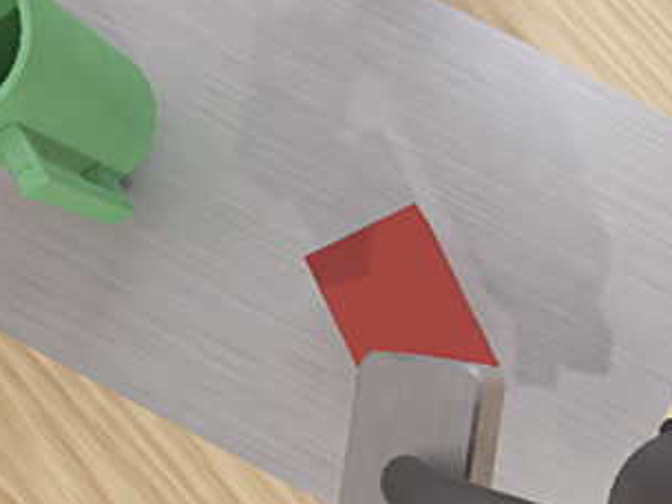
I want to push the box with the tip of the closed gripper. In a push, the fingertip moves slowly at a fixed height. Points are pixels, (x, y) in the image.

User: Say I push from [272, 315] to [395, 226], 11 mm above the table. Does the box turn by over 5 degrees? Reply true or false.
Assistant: true
